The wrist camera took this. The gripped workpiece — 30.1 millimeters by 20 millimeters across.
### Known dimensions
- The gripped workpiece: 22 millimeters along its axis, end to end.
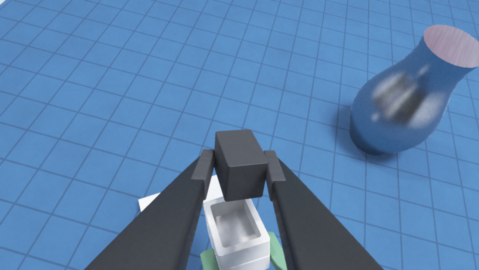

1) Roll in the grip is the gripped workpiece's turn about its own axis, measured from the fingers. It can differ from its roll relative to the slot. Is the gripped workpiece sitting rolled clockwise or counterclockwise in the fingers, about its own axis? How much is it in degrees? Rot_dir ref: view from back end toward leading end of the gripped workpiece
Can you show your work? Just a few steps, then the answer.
Across its leading end, its midline runs from [218, 181] to [254, 177]
Square in the fingers, that would run from [218, 178] to [255, 181]
So it's rolled about 16° counterclockwise
Answer: Counterclockwise, 16 degrees

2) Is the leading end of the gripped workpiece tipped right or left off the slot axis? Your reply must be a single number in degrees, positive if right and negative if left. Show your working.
Leading end at [236, 179]
20 mm back along its center line: [240, 149]
If it were straight, that would be at [234, 149]
The difference has a component of 6.0 px right
At about 1.99 px/mm, that's 6.0 / 1.99 = 3.0 mm
Its back end leans asin(3.0 / 20) = 9° that way, so its leading end points left
Answer: -9

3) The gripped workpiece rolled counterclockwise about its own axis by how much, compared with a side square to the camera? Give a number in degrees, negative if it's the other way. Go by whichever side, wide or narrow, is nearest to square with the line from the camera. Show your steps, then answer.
Across its leading end, its midline runs from [218, 181] to [254, 177]
Square to the camera, that would run from [218, 177] to [255, 181]
So it's rolled about 19° counterclockwise
Answer: 19

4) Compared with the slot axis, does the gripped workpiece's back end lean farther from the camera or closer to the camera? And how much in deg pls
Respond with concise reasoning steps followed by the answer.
If it were straight, the gripped workpiece would be seen about 49° from end-on
It's seen about 49° from end-on
Its back end leans 49 - 49 = 0°
Answer: 0 degrees

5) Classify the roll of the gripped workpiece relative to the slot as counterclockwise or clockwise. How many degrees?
Clockwise, 2 degrees

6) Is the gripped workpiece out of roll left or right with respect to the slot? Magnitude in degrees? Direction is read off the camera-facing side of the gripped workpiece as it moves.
Left, 2 degrees

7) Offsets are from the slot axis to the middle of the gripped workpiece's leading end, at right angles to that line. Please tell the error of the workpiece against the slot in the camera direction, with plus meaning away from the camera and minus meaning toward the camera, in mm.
+10.3 mm
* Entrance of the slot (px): [234, 219]
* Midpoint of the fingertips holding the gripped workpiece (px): [238, 158]
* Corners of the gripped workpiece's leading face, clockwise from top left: [213, 164], [246, 160], [263, 197], [225, 202]
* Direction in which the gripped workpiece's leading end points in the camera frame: [-0.10, 0.84, 0.54]
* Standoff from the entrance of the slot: 19.3 mm
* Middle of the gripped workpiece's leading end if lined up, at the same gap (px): [231, 193]
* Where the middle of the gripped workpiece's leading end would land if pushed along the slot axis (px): [238, 205]
